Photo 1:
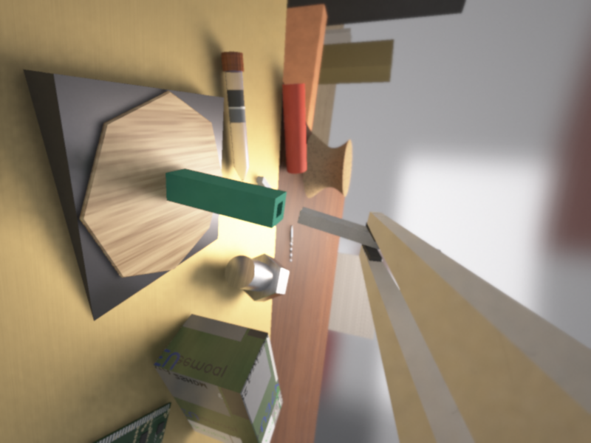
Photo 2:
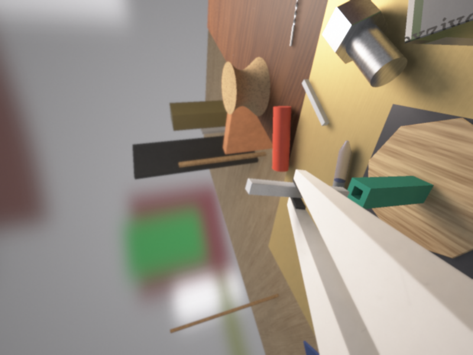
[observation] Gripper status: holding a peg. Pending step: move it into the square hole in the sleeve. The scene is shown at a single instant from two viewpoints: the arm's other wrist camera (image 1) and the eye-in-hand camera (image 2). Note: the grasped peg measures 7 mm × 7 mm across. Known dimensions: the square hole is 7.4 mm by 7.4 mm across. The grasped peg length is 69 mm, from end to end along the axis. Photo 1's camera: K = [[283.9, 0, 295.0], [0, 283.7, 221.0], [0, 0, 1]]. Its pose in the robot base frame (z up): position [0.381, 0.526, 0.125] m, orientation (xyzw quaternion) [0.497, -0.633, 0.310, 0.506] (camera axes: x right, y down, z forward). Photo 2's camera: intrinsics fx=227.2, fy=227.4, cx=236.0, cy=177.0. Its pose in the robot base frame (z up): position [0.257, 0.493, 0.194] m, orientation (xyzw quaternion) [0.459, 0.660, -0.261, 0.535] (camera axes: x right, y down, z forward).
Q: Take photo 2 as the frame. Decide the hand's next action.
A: Tilt the peg's rear end 6° down in the image, pivoting on its tip. Then push it straight in.
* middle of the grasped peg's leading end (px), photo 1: [300, 214]
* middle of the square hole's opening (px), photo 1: [279, 209]
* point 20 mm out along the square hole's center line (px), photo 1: [316, 218]
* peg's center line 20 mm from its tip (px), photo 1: [338, 226]
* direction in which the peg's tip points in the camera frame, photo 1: [-0.94, -0.31, 0.16]
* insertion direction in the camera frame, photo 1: [-0.94, -0.24, 0.25]
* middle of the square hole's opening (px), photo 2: [356, 193]
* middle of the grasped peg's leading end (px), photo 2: [344, 194]
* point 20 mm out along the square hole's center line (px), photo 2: [333, 194]
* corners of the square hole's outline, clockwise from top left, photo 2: [354, 185], [363, 191], [359, 200], [350, 195]
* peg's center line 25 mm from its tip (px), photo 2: [313, 191]
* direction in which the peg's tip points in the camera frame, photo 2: [0.94, 0.09, 0.34]
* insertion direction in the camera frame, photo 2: [0.94, -0.02, 0.35]
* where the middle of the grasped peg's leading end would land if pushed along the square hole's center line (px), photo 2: [356, 193]
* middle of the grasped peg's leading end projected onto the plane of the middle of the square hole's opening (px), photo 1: [279, 209]
